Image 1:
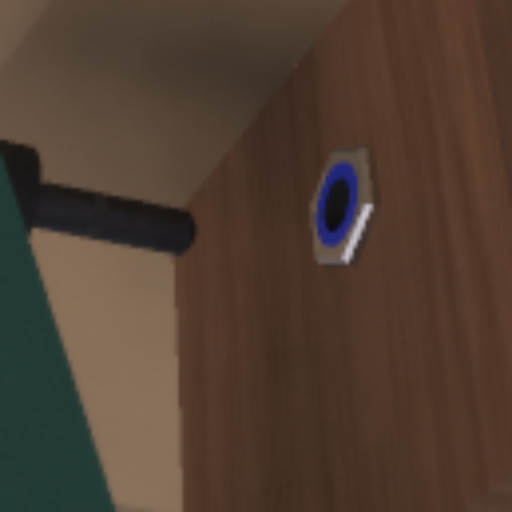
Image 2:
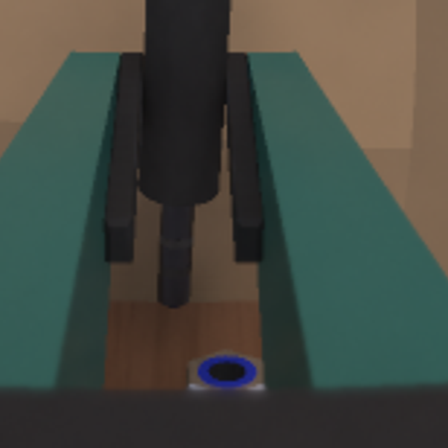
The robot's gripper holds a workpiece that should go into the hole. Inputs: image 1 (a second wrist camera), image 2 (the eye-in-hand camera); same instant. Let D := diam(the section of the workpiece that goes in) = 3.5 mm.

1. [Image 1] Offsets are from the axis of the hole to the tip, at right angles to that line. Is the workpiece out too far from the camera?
Yes
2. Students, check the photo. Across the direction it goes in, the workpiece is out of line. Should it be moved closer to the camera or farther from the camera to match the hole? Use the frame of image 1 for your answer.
Closer
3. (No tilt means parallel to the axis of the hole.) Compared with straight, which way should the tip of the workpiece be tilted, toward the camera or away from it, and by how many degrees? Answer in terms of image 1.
Toward the camera, 3.2°
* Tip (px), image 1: (188, 234)
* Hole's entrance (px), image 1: (336, 204)
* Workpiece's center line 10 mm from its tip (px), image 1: (69, 210)
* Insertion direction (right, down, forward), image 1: [0.97, 0.19, 0.17]
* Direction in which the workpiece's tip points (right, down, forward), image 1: [0.96, 0.19, 0.22]
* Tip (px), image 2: (172, 302)
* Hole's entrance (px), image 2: (227, 371)
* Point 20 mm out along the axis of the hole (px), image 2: (229, 213)
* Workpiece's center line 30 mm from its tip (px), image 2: (186, 42)
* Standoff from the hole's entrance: 9.9 mm
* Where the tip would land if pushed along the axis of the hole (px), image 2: (173, 377)
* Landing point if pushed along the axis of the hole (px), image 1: (302, 256)
